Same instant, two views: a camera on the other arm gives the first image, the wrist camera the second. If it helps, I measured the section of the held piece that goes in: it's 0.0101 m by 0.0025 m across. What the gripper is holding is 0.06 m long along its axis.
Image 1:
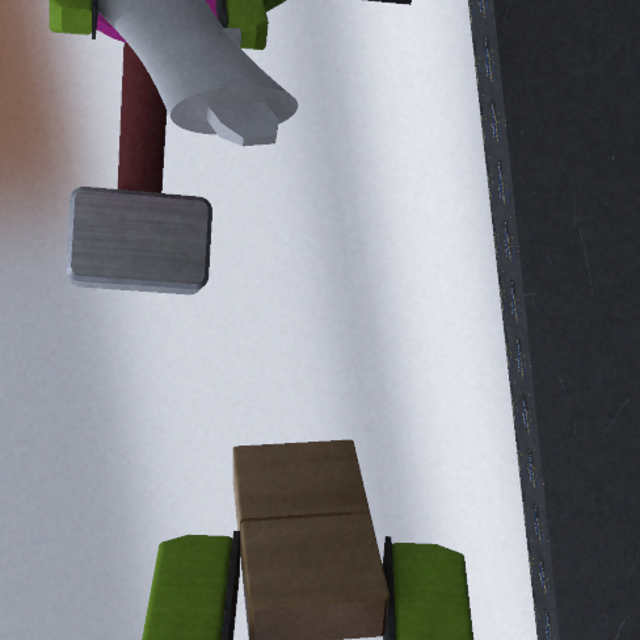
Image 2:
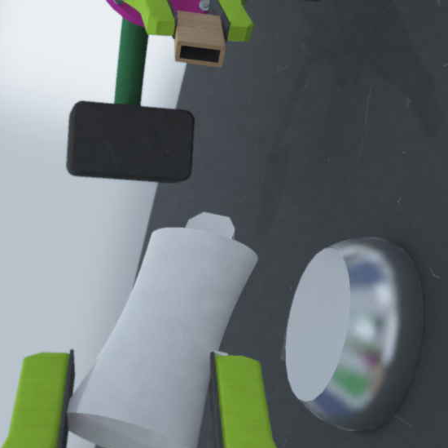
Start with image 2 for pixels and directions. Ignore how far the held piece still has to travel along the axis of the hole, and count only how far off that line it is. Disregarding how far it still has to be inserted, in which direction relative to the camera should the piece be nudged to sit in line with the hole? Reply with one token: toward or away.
toward
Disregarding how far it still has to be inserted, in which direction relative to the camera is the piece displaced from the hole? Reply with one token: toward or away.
away
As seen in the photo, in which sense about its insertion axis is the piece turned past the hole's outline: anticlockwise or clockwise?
anticlockwise
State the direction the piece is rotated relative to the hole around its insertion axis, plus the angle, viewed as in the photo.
counterclockwise, 6°
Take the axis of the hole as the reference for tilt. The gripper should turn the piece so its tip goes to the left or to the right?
So the tip goes to the left.
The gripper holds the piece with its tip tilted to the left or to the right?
The tip is tilted to the right.
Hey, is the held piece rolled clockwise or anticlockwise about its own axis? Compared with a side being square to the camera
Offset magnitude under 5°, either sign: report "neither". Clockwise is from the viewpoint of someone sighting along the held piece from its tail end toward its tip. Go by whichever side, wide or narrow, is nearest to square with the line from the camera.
Anticlockwise
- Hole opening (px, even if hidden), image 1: [293, 463]
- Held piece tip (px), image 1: [259, 141]
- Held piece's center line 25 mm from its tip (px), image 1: [206, 73]
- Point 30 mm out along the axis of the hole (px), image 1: [269, 318]
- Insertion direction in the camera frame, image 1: [0.13, 0.61, -0.79]
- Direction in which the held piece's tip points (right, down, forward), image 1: [0.41, 0.61, -0.68]
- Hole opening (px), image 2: [199, 54]
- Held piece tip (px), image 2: [216, 217]
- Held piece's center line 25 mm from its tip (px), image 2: [185, 292]
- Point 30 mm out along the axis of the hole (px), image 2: [204, 102]
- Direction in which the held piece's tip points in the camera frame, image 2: [0.31, -0.60, 0.74]
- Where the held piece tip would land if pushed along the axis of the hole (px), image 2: [203, 77]
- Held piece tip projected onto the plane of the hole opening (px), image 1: [313, 415]
